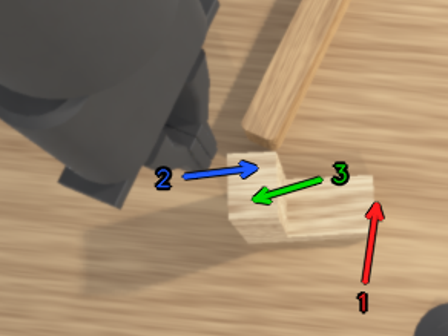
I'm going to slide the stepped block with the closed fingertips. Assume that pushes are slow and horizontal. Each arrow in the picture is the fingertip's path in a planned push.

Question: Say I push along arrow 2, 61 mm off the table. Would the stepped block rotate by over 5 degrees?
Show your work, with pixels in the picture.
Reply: The push goes from (185, 176) to (254, 168).
In the picture, it goes mostly right.
The center of mass is at (283, 203). Projected to the push's height, it's at (278, 190).
The push's line passes above the center of mass.
Pushing right, above the center of mass, turns it clockwise.
Answer: Yes
